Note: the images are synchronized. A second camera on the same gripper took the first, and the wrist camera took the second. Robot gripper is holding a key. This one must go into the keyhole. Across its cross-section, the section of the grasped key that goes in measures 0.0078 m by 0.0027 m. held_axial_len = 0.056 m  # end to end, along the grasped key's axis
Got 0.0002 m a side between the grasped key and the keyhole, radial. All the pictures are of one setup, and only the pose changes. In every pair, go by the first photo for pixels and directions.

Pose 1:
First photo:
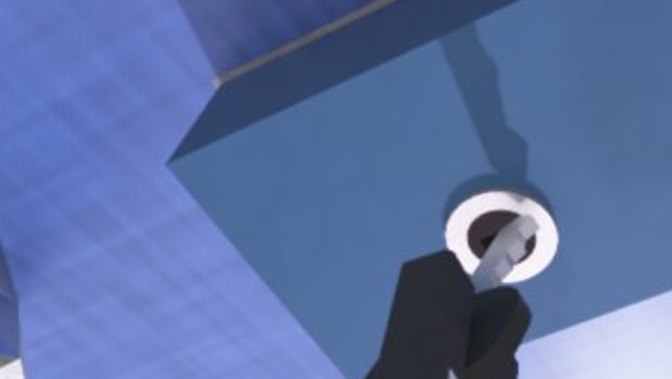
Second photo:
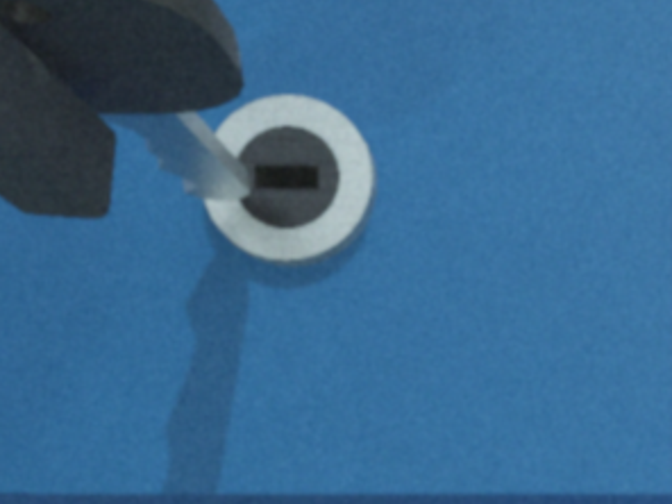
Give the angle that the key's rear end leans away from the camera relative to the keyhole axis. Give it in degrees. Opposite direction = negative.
-4

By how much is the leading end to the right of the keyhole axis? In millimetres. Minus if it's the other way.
4

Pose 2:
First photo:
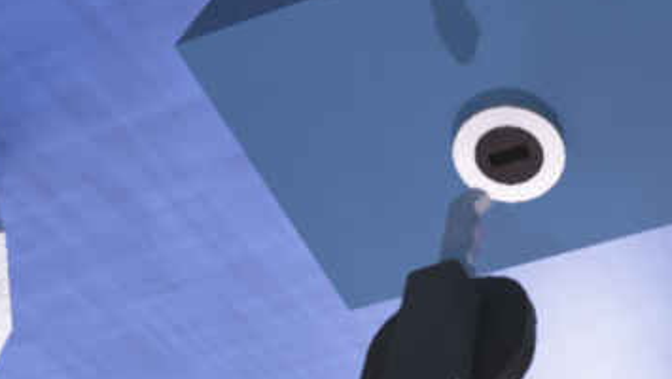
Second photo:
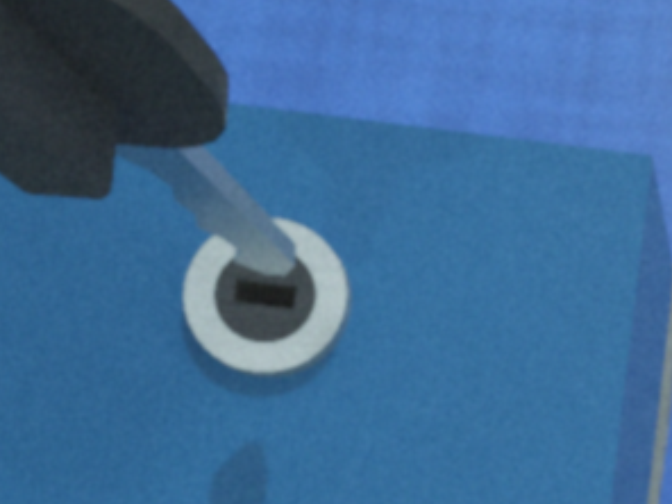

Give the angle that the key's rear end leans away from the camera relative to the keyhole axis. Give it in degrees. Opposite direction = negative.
-2

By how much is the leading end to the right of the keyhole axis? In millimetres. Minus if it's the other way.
-6

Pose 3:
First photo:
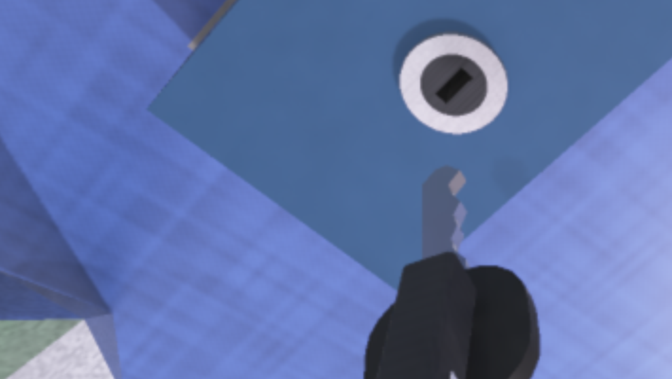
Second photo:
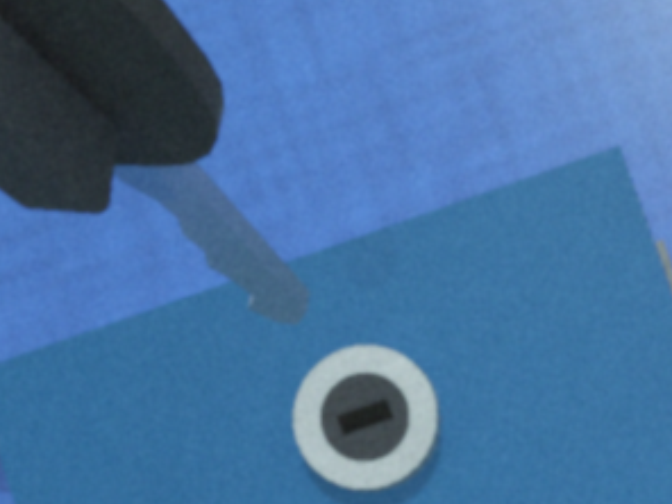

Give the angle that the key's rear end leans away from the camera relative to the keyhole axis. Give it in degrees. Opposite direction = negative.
6

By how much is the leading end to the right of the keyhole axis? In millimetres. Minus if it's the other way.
1

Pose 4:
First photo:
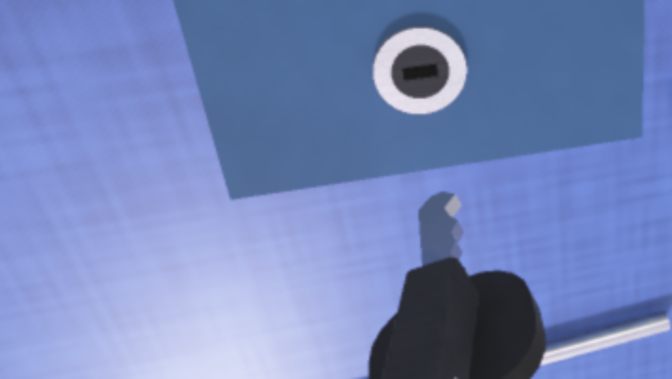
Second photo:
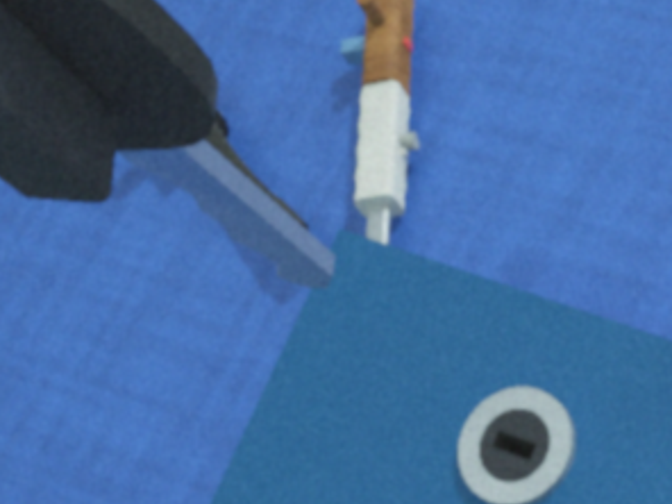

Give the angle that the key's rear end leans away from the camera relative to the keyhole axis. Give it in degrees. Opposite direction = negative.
-2

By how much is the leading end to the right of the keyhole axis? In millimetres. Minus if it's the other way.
-3
